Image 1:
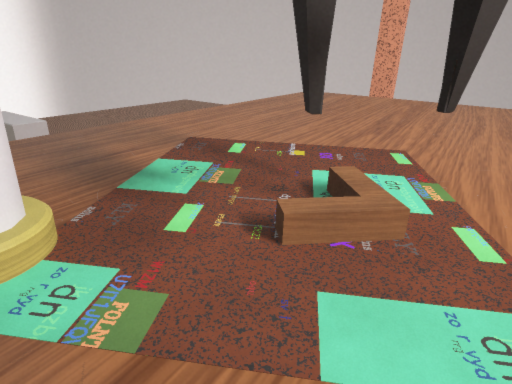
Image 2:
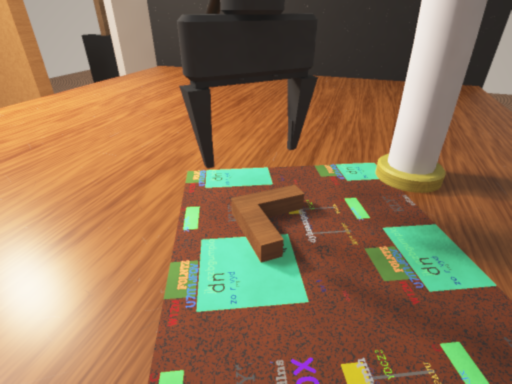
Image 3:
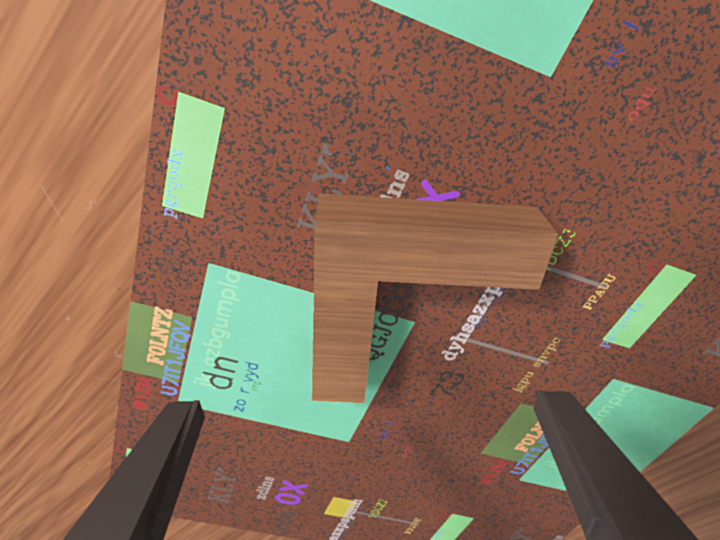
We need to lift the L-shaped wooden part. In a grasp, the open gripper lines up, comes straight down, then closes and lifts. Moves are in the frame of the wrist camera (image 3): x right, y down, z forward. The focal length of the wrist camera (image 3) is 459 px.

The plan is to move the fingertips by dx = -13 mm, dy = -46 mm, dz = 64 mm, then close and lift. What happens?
A finger hits the L-shaped wooden part on the way in.

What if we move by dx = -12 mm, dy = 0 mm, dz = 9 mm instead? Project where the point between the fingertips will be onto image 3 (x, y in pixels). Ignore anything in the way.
[326, 394]

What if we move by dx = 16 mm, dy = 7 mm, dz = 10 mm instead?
[422, 419]

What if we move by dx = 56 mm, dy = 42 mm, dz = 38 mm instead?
[528, 492]

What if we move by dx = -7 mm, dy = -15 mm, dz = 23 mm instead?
[344, 333]

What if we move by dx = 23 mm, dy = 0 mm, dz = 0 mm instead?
[454, 403]

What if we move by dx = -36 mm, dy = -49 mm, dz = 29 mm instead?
[255, 226]

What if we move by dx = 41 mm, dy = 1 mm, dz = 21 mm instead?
[499, 385]

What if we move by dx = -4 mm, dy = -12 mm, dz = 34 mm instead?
[354, 338]
